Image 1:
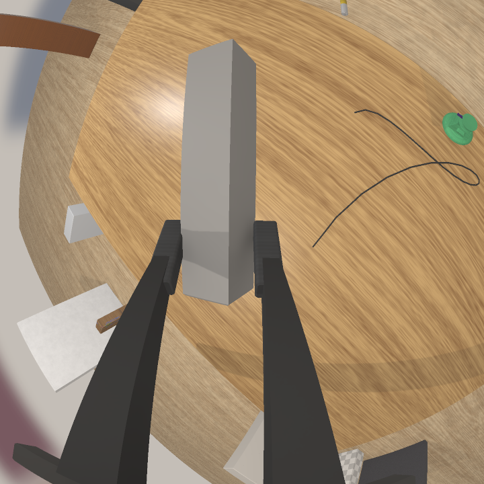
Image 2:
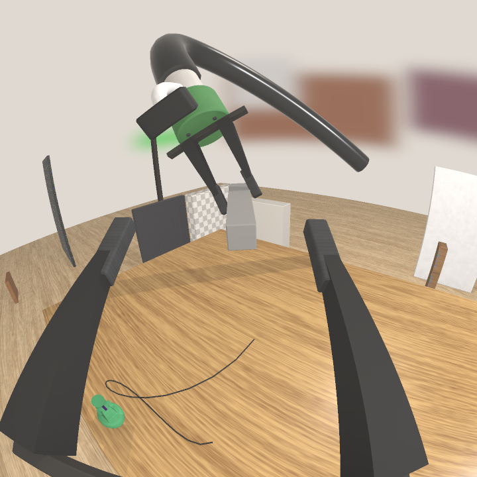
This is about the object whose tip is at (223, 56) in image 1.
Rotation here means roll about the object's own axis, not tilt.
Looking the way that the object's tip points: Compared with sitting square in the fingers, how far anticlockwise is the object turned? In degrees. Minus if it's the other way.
27

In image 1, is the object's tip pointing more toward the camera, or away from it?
Away

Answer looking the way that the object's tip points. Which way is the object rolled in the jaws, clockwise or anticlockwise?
Anticlockwise
